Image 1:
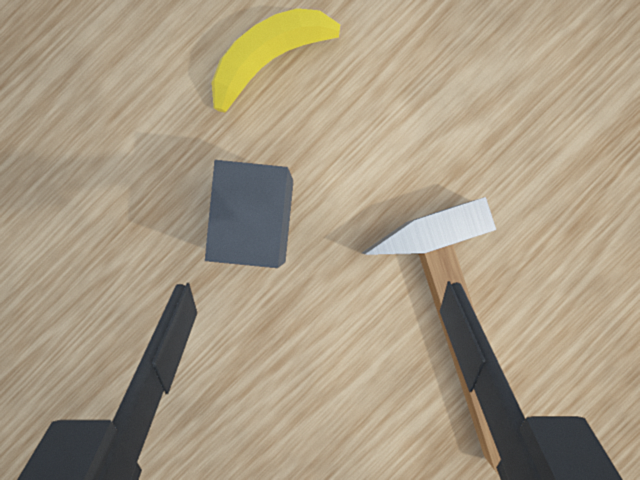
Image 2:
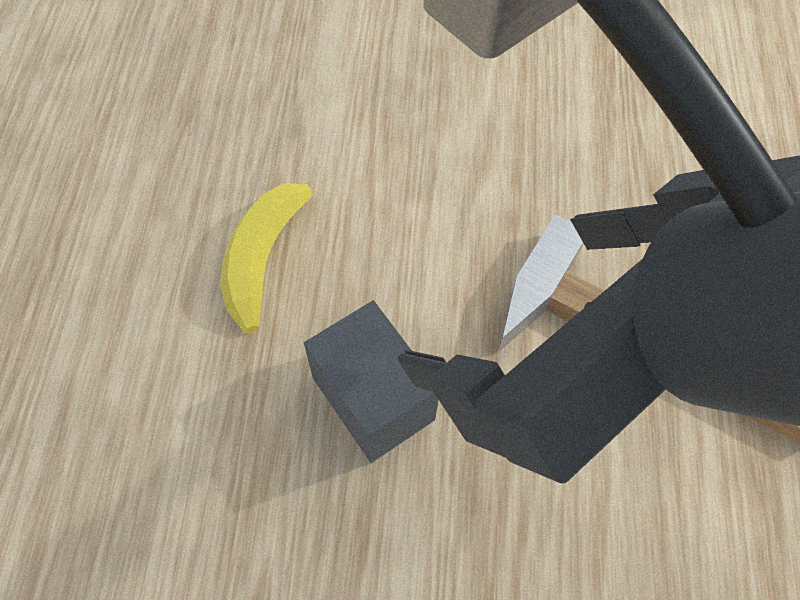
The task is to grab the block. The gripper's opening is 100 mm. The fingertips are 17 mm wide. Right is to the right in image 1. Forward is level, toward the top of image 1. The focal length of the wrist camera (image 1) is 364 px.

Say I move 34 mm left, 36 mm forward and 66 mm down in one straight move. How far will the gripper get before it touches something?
All the way

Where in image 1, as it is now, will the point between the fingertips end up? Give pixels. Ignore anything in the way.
[260, 216]

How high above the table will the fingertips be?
70 mm
